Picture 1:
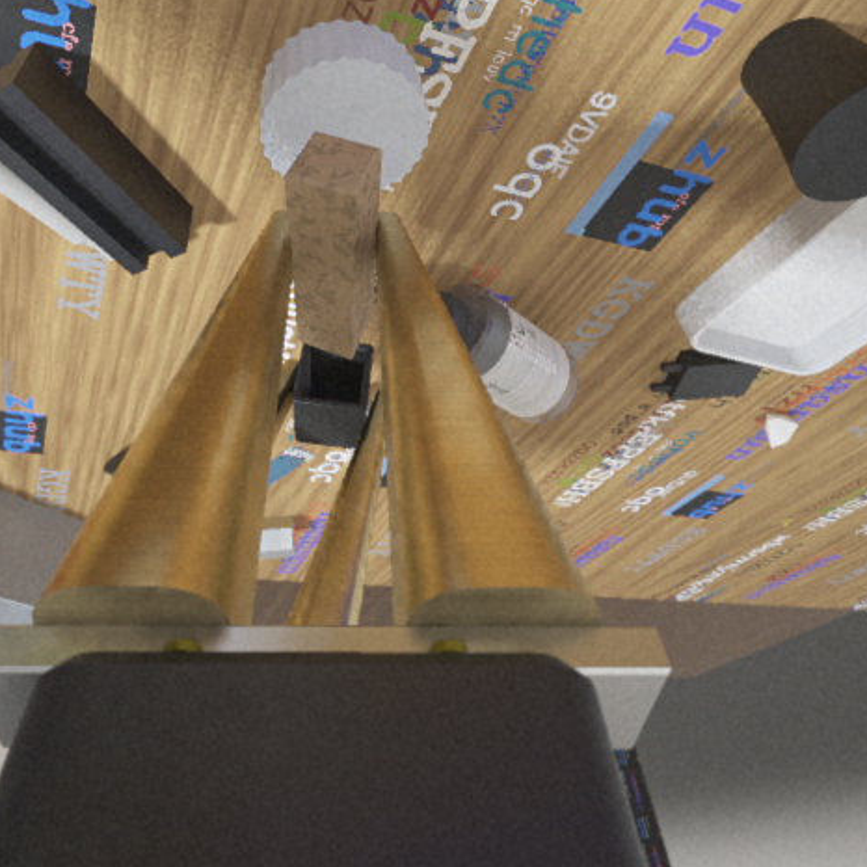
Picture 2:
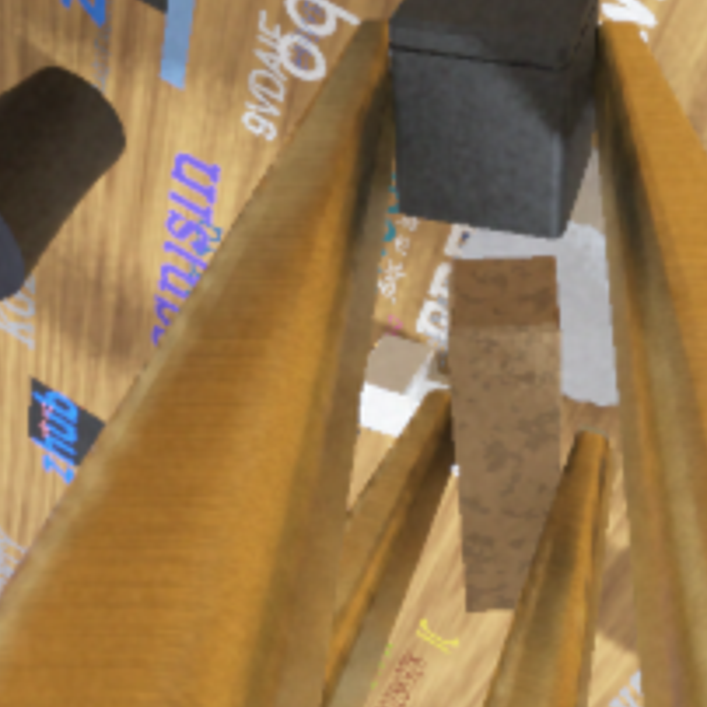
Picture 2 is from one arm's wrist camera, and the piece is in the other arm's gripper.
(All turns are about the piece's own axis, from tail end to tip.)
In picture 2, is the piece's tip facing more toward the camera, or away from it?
toward

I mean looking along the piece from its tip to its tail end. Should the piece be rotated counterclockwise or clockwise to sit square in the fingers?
clockwise

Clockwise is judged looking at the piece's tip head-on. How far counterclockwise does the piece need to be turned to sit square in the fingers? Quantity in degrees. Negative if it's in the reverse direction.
-22

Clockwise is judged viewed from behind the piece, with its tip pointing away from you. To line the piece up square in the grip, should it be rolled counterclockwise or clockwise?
counterclockwise

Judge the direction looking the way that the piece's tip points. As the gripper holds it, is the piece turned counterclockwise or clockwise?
clockwise
